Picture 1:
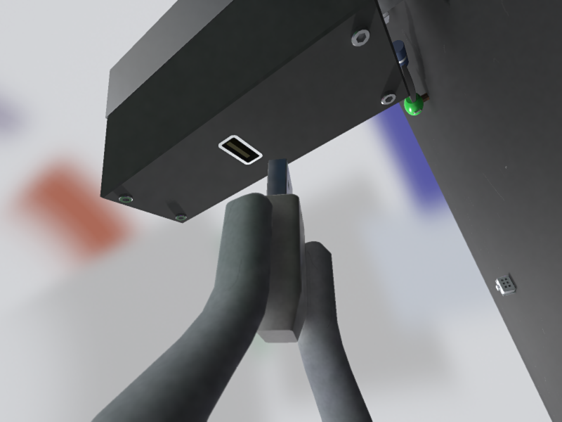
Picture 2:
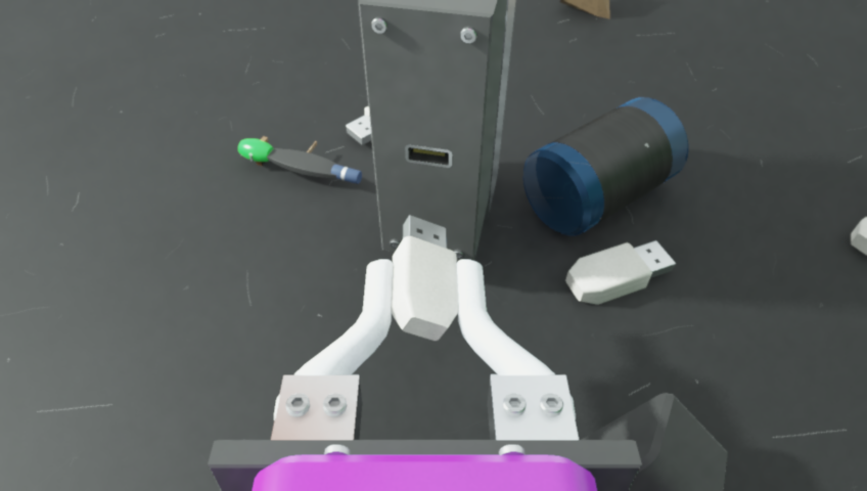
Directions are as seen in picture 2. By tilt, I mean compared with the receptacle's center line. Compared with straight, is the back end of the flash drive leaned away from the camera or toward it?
Toward the camera

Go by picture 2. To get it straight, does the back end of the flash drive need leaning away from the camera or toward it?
Away from the camera

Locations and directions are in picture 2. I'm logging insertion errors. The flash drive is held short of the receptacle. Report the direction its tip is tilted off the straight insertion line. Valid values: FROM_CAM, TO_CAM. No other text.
FROM_CAM

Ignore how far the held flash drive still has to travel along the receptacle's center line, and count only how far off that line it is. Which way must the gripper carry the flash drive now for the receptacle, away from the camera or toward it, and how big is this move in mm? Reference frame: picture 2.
Toward the camera, 11.6 mm.

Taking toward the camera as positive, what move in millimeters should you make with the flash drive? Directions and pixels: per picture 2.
11.6 mm

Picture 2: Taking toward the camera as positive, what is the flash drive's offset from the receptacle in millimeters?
-11.6 mm

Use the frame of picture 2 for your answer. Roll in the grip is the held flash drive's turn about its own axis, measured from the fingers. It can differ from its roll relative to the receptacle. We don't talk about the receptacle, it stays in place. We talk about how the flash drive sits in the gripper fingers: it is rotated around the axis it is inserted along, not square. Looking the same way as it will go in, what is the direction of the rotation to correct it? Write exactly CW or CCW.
CCW

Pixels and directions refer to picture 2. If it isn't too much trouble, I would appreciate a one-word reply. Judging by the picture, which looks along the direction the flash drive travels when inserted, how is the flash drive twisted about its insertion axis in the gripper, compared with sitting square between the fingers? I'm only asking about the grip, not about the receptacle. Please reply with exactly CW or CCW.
CW

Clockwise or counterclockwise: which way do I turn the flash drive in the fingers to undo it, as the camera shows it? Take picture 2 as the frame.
counterclockwise

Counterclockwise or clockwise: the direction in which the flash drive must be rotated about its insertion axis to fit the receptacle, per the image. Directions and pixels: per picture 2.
counterclockwise

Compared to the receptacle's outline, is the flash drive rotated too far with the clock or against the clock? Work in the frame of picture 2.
with

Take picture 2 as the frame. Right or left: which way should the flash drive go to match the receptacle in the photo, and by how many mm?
Left, 5.2 mm

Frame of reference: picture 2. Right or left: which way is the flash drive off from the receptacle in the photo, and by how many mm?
Right, 5.2 mm

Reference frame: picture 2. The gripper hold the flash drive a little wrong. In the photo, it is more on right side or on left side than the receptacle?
Right side

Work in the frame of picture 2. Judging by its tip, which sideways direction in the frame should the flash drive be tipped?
Right

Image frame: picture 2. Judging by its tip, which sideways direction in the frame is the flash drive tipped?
Left
